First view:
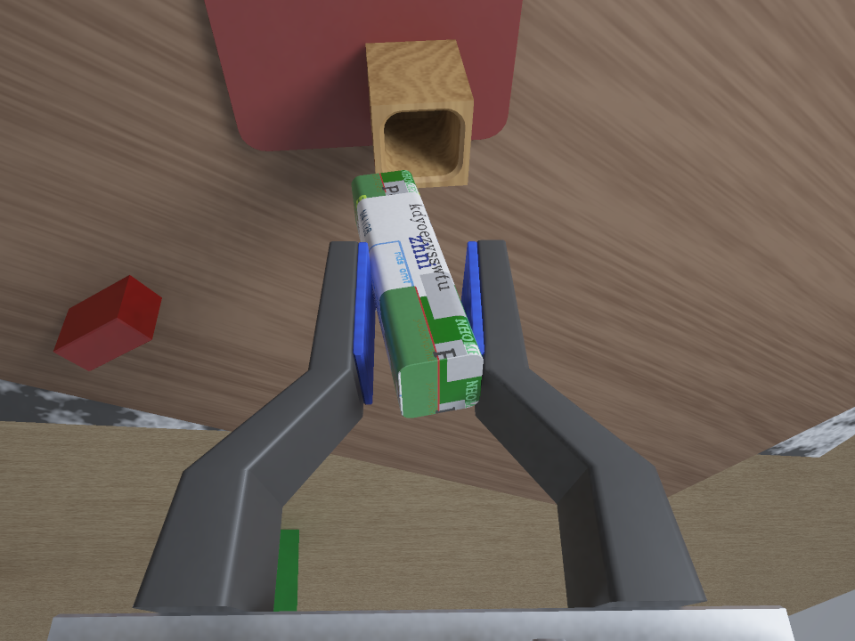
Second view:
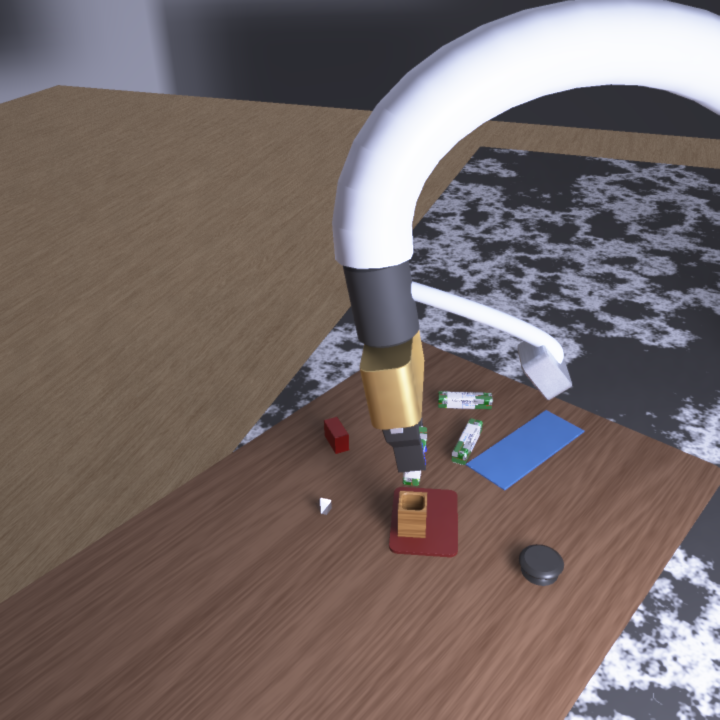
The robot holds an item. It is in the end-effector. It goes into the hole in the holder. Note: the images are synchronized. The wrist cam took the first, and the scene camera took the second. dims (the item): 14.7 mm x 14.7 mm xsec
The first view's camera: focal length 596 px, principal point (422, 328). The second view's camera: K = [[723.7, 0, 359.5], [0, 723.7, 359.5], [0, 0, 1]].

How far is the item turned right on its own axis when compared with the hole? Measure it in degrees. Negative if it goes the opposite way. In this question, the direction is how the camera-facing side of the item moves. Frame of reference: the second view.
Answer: 0

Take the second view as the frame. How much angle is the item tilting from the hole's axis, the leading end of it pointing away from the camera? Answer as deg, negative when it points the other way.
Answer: +6

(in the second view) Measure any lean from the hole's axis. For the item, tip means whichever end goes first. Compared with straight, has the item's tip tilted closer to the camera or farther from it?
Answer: Farther from the camera.

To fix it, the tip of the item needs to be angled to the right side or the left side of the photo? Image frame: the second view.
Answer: It needs to be angled to the right side.

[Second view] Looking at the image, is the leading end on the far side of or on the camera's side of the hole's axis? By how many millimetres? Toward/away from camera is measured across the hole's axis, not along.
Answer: Far side, 11.3 mm

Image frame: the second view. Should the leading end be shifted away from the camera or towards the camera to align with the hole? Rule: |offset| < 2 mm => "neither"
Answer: Towards
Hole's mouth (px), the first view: (422, 148)
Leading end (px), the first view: (383, 199)
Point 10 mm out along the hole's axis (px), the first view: (426, 171)
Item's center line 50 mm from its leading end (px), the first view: (428, 346)
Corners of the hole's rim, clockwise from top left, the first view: (383, 115), (462, 111), (458, 177), (386, 181)
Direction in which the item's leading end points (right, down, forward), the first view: [-0.21, -0.69, 0.69]
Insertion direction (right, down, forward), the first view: [-0.10, -0.77, 0.63]
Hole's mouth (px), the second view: (412, 501)
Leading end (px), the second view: (410, 479)
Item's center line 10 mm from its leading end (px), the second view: (412, 471)
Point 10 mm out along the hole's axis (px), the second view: (413, 493)
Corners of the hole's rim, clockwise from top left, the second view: (402, 493), (424, 494), (423, 509), (401, 508)
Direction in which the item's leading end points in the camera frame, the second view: [-0.06, 0.76, 0.64]
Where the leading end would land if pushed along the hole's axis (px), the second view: (410, 492)
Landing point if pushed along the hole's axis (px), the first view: (379, 159)
